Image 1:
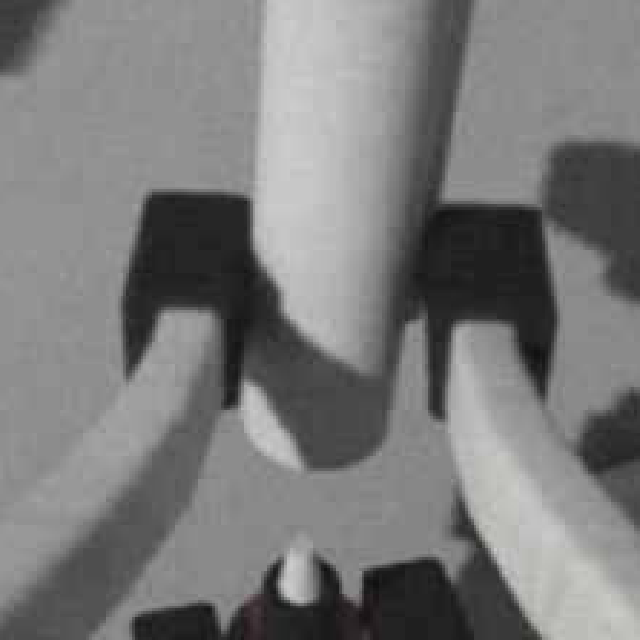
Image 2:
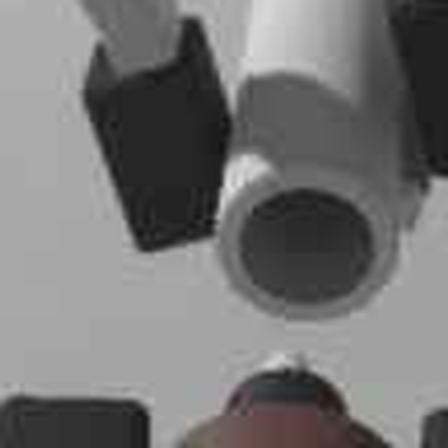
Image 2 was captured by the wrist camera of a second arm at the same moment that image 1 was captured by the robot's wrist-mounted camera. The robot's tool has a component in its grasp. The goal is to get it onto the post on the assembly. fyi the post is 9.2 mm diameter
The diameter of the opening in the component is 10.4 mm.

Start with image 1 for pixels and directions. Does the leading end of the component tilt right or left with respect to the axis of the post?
left
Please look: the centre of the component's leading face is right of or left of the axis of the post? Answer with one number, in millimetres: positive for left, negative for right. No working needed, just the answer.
-1.0
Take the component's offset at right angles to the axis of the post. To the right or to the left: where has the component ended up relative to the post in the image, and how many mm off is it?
To the right, 1.0 mm
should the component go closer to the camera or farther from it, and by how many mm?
closer to the camera, 1.1 mm
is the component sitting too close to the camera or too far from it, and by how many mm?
too far from the camera, 1.1 mm
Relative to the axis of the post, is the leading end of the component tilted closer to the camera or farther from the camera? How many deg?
farther, 1°
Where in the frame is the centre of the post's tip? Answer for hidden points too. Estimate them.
(302, 545)
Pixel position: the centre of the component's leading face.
(316, 416)
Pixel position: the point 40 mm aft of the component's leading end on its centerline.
(353, 62)
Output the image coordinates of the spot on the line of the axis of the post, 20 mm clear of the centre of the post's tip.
(306, 407)
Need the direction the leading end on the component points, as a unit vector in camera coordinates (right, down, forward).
[-0.05, 0.77, 0.64]
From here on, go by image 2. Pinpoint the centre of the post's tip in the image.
(287, 366)
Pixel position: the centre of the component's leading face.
(306, 247)
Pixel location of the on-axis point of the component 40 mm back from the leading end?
(328, 17)
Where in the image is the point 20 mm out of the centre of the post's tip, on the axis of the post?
(291, 224)
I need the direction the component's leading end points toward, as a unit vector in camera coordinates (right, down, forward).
[-0.08, 0.61, -0.79]
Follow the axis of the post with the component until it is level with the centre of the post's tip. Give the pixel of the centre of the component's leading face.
(304, 376)
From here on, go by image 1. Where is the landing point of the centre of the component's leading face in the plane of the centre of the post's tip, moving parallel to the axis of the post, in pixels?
(312, 537)
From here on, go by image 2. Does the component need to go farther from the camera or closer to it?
Closer to the camera, by 0.8 mm.
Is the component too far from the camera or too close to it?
Too far from the camera, by 0.8 mm.
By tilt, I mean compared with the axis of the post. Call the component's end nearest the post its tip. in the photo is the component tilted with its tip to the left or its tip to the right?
left
